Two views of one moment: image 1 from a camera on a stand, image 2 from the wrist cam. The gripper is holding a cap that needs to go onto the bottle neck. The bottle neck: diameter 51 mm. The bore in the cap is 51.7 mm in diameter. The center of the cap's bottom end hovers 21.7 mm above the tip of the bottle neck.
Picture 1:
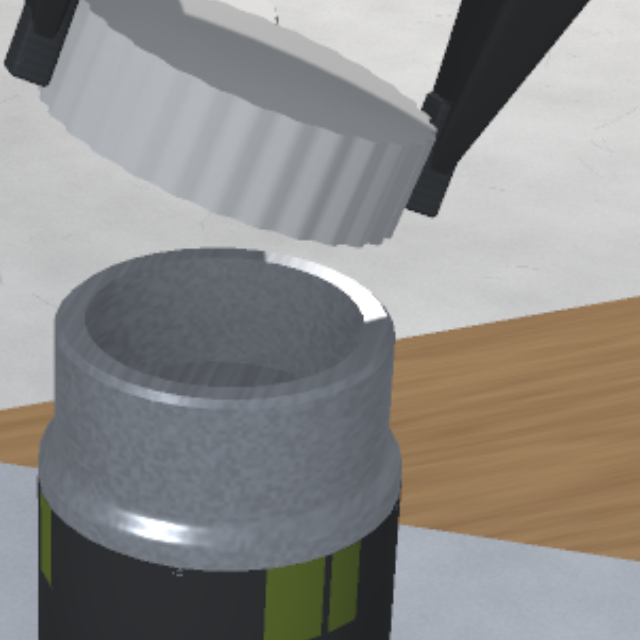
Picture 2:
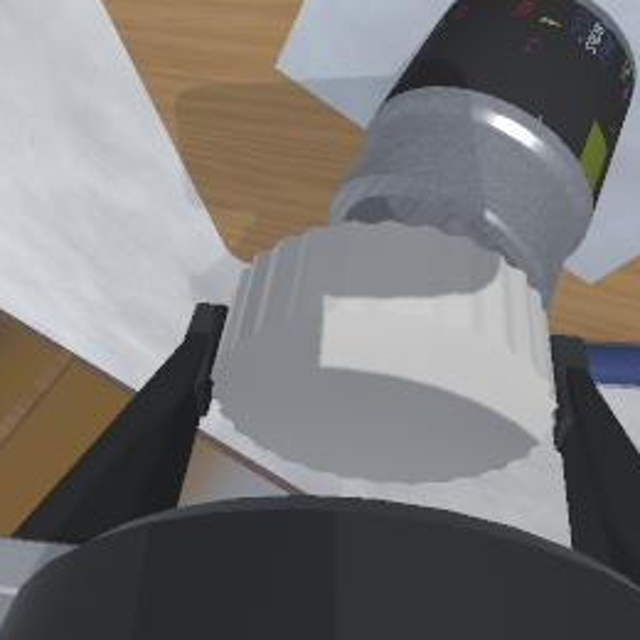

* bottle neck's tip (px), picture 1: [225, 319]
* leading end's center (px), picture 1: [217, 156]
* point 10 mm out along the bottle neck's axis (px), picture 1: [227, 259]
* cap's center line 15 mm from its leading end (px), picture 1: [256, 66]
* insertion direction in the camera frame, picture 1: [-0.04, 0.89, 0.45]
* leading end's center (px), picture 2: [387, 323]
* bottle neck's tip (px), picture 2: [429, 265]
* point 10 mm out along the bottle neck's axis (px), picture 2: [410, 303]
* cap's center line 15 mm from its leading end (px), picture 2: [381, 402]
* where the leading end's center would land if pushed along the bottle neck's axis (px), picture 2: [432, 235]
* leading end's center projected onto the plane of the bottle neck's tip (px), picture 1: [213, 286]

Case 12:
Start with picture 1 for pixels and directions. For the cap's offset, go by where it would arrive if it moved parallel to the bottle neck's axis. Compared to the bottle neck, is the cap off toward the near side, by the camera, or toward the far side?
Toward the far side, 10.6 mm.

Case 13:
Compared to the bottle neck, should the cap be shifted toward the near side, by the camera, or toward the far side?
Toward the near side, 10.6 mm.

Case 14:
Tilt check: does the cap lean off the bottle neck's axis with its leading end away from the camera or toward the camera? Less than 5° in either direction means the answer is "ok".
toward

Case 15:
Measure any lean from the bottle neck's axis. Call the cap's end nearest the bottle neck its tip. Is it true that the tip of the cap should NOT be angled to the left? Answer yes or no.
yes

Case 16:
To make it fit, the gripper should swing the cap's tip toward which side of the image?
Right

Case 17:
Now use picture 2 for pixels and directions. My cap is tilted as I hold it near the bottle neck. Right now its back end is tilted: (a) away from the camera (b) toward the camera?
b

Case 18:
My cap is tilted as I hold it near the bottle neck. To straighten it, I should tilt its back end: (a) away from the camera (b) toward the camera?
a

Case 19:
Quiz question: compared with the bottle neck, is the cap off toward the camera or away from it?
Toward it
